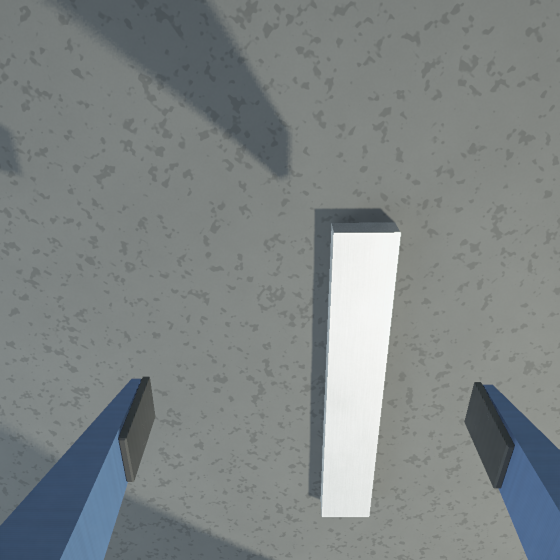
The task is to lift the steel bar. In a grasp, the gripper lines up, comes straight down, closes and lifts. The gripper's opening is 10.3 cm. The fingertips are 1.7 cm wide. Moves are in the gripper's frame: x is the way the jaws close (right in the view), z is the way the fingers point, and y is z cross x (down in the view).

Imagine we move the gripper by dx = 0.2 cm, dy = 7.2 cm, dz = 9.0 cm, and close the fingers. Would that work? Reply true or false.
true
